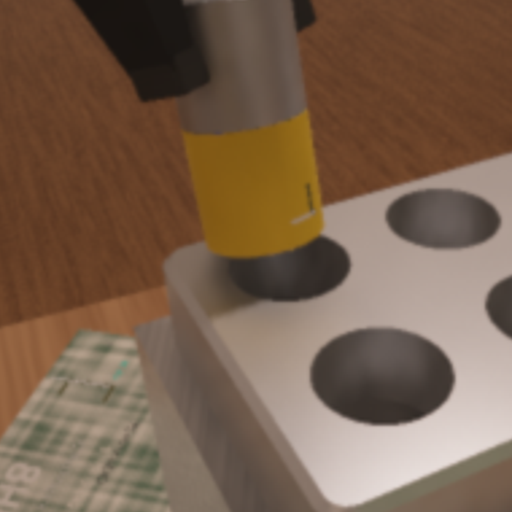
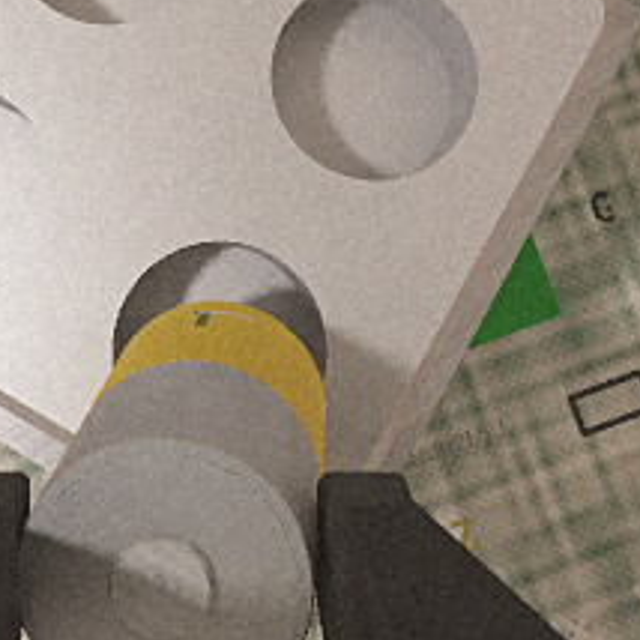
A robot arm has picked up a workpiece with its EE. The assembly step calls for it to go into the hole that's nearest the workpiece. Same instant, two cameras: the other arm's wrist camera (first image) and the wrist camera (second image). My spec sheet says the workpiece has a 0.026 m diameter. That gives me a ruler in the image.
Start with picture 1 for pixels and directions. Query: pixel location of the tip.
(265, 234)
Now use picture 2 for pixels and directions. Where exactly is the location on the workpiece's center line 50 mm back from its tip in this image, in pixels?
(162, 586)
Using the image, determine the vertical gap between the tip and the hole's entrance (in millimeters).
5.1 mm
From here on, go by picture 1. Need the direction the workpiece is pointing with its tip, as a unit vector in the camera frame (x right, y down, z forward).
[0.14, 0.90, 0.42]
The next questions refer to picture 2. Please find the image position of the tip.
(216, 407)
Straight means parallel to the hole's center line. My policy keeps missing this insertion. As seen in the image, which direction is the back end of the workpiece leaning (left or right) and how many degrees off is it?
Left, 6.8 degrees
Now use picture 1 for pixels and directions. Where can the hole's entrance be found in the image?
(289, 264)
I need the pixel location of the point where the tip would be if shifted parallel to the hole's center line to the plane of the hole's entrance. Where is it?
(266, 254)
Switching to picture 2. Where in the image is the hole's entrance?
(219, 349)
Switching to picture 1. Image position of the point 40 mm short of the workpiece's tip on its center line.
(231, 45)
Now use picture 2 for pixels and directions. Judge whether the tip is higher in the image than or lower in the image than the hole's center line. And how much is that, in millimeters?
lower, 6.5 mm
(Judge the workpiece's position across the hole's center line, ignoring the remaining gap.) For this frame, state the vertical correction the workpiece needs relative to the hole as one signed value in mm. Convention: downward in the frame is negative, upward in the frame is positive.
+6.5 mm
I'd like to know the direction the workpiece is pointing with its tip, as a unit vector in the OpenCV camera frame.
[0.09, -0.06, 0.99]
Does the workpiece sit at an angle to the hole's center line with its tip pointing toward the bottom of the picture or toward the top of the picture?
up
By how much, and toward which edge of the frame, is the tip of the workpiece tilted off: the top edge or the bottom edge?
12.7° toward the top edge
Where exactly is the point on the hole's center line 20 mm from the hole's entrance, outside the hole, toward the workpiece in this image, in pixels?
(224, 358)
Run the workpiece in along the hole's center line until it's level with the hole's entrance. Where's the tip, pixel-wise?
(215, 403)
